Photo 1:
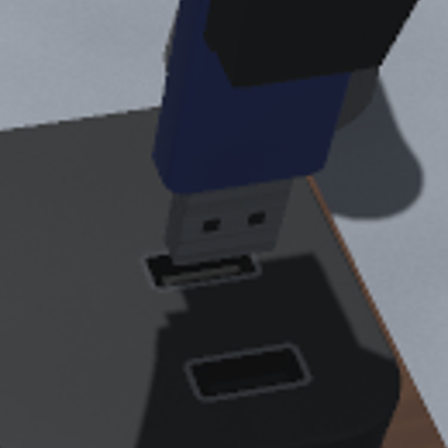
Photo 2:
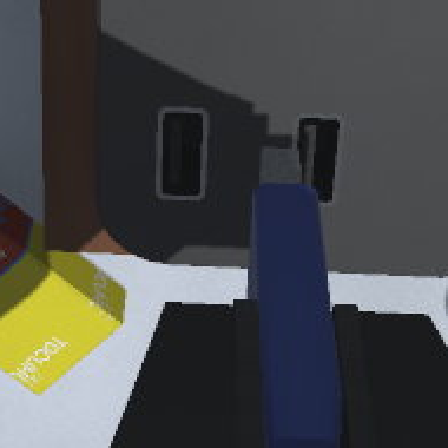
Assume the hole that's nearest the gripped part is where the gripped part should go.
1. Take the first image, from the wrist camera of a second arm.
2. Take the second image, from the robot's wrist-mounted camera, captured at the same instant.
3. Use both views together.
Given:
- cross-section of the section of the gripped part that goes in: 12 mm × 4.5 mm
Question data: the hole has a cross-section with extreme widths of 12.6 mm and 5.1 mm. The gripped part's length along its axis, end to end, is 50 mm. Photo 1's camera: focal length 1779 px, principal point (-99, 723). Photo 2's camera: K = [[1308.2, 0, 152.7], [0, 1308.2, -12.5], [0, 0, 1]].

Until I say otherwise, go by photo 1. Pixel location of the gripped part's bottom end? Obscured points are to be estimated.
(218, 245)
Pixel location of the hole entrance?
(200, 265)
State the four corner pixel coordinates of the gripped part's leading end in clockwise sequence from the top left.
(162, 239), (262, 224), (275, 251), (174, 268)
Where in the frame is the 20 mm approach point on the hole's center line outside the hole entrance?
(230, 132)
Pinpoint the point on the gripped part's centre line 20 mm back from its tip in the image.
(251, 103)
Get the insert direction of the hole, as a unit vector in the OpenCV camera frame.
[-0.02, 0.51, 0.86]
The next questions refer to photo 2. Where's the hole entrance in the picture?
(315, 160)
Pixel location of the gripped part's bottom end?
(276, 188)
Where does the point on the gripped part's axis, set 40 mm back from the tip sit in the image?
(293, 426)
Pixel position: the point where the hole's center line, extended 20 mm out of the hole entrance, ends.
(327, 255)
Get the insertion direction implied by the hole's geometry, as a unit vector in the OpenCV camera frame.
[0.05, -0.42, 0.91]
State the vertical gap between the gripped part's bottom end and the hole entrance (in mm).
8.6 mm
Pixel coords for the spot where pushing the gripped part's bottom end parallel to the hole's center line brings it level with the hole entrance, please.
(274, 151)
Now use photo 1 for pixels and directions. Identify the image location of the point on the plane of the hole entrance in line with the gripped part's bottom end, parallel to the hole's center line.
(206, 299)
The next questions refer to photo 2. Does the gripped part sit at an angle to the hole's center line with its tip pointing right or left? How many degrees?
0.0°
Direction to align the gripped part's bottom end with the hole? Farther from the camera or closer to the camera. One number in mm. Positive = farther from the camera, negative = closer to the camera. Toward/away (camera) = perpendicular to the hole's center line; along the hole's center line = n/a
1.9
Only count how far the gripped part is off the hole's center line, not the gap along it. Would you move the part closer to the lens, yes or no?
No
